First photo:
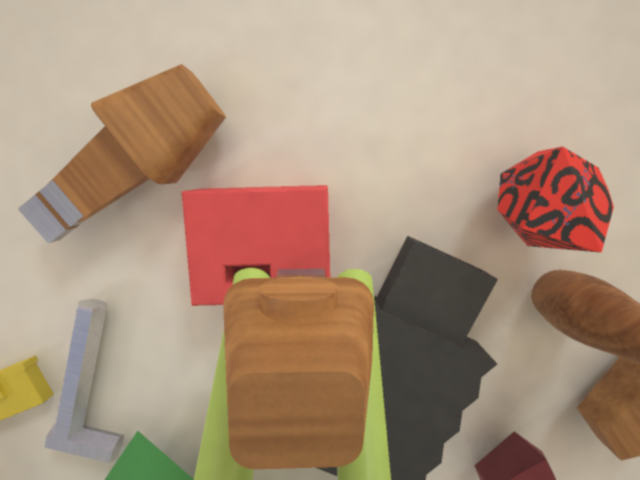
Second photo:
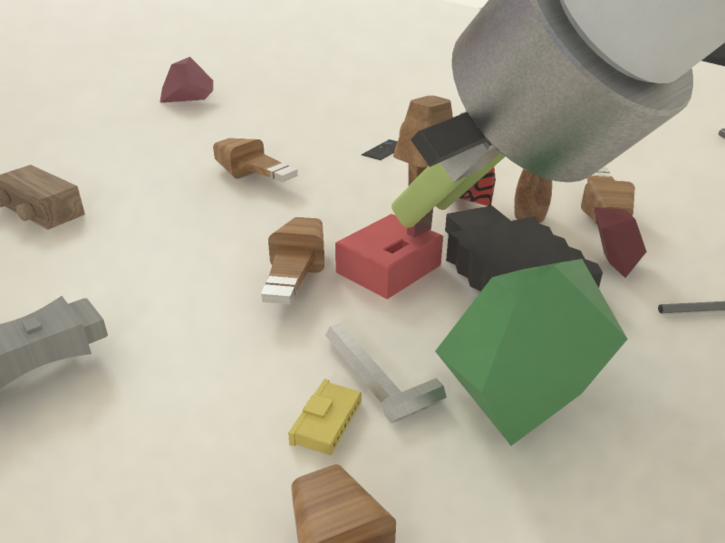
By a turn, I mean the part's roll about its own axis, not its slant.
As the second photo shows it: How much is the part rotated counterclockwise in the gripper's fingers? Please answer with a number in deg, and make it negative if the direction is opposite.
0
